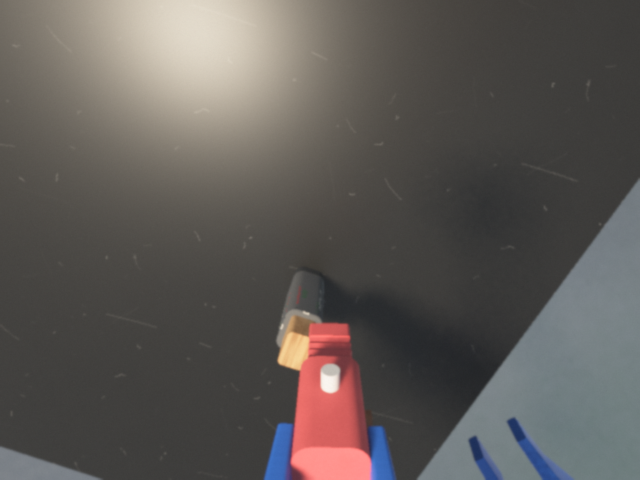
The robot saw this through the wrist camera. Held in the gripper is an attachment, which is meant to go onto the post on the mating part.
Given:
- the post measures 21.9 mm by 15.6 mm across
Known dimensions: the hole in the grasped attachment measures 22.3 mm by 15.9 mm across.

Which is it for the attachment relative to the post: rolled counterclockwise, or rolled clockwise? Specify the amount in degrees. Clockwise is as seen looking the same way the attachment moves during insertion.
counterclockwise, 20°
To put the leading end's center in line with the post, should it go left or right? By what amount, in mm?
left, 17.3 mm
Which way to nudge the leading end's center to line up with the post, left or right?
left
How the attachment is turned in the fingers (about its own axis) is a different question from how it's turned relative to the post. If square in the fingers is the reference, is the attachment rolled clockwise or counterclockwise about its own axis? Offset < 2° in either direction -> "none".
none
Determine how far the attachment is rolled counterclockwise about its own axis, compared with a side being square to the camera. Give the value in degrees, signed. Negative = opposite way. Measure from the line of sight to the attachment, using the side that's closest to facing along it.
-1
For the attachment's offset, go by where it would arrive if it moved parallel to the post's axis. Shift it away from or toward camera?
Away
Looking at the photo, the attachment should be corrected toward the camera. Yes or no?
No
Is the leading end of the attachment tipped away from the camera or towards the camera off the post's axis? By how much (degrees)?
towards, 1°
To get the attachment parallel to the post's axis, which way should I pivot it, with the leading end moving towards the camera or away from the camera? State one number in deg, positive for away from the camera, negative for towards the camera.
1
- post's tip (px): (296, 351)
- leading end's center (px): (329, 344)
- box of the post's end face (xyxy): [276, 331, 316, 371]
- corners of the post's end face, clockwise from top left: (289, 331), (316, 339), (303, 371), (276, 363)
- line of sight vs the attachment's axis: 37°
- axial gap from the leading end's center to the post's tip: 0.5 mm
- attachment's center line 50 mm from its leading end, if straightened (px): (328, 419)
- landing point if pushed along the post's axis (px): (329, 344)
